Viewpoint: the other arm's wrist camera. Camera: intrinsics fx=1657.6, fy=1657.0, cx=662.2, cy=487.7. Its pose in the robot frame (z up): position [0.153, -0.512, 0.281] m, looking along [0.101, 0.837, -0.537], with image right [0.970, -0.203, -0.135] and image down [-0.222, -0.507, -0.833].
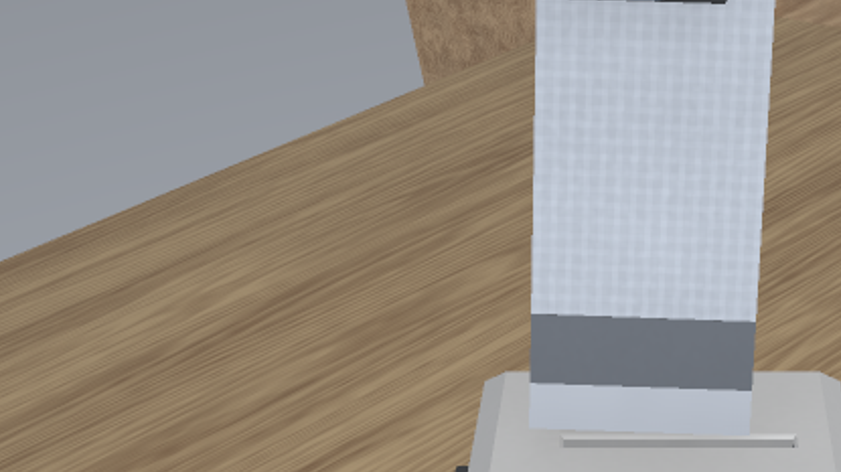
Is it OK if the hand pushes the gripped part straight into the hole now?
No. Swing the gripped part's rear end 2 degrees left and 15 degrees toward the camera, pivoting on its tip. Move the gripped part 0.34 cm right and 0.07 cm toward the camera. Then push it straight in.

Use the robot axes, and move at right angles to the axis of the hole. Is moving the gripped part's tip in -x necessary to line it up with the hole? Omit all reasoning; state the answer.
no

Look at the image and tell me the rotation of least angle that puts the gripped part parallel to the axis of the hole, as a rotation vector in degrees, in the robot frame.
[14, -5, -2]

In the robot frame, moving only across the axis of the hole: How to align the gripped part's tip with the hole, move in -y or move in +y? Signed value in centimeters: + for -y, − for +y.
0.13

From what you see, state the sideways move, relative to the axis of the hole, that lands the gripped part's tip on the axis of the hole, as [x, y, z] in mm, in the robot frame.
[3.1, -1.3, -0.5]

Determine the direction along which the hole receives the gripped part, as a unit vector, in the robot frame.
[-0.13, 0.02, -0.99]
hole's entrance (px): (678, 440)
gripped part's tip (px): (639, 431)
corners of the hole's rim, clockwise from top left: (563, 436), (793, 436), (794, 445), (562, 445)
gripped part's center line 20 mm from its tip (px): (648, 198)
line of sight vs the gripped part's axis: 74 degrees

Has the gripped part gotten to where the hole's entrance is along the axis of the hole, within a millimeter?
yes
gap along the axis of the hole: 0.06 cm
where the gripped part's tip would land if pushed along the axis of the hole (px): (639, 437)
